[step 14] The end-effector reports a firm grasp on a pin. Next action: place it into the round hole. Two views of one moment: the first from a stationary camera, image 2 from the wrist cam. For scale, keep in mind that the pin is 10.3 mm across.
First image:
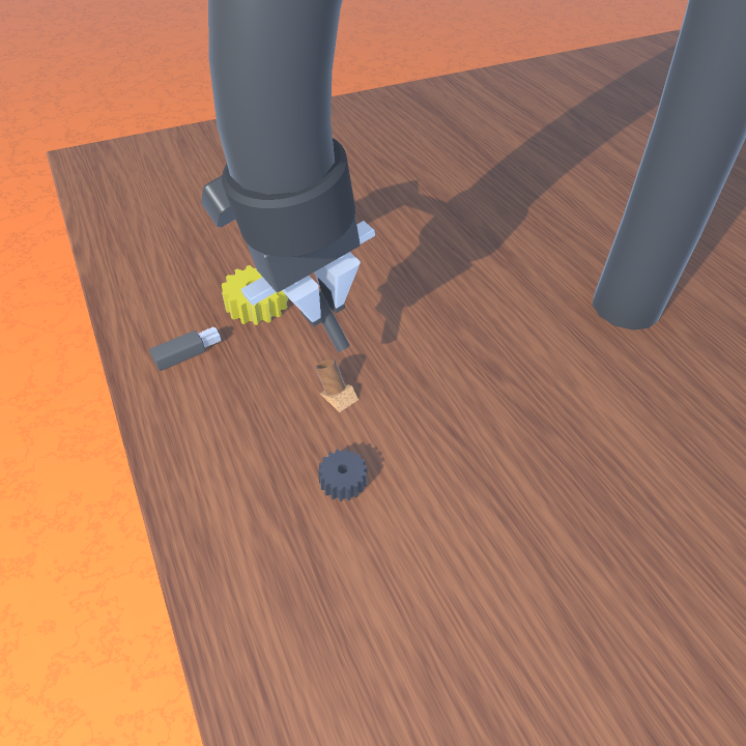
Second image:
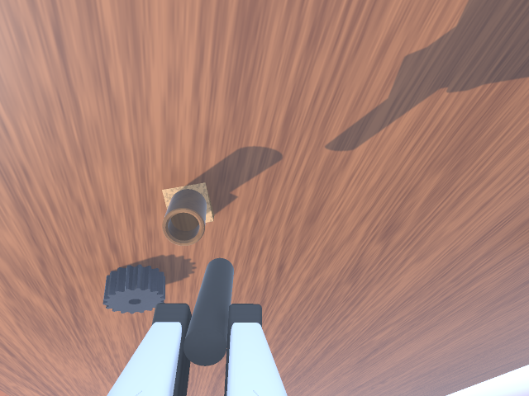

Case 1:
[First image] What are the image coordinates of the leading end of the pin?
[343, 348]
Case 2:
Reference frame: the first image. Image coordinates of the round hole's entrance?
[325, 363]
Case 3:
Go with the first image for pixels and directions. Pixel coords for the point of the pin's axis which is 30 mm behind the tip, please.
[324, 312]
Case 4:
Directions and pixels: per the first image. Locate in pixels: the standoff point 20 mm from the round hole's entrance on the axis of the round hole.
[316, 340]
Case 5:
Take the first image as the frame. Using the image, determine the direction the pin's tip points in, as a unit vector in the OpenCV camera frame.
[0.45, 0.84, 0.30]
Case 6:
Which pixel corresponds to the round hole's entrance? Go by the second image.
[183, 227]
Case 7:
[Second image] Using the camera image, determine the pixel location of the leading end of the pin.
[220, 271]
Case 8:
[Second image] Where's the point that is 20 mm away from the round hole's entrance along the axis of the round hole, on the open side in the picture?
[177, 253]
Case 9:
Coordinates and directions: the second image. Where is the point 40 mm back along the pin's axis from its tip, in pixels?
[207, 336]
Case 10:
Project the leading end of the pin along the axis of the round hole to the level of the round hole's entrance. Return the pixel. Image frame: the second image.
[219, 257]
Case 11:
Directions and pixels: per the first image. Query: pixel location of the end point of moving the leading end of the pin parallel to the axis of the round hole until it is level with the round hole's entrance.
[348, 360]
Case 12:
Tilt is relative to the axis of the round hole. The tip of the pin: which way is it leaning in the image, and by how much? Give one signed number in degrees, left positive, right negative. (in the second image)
-5.9°
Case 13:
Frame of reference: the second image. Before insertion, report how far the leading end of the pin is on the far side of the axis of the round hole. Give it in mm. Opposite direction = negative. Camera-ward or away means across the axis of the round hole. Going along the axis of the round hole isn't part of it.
12.0
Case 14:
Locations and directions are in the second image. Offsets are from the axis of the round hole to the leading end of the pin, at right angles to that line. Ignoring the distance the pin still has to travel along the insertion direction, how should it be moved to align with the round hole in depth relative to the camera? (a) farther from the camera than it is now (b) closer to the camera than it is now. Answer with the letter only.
b
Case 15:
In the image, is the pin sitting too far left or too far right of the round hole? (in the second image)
Right
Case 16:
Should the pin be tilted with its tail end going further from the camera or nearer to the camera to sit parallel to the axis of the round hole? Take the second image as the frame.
Further
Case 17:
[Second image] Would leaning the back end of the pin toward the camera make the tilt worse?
Yes
